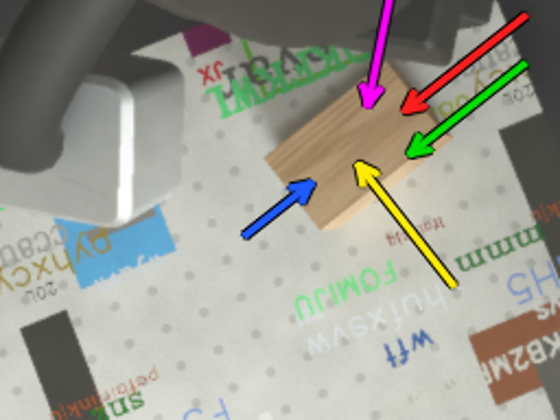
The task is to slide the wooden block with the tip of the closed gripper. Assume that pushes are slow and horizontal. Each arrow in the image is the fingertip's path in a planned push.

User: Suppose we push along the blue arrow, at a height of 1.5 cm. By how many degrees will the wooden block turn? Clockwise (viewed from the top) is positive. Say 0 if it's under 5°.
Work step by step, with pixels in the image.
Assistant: The push goes from (245, 235) to (310, 183).
In the image, it goes mostly right.
The center of mass is at (361, 147).
The push's line passes through the center of mass.
Pushing right, through the center of mass, slides it with almost no turn.
Answer: 0
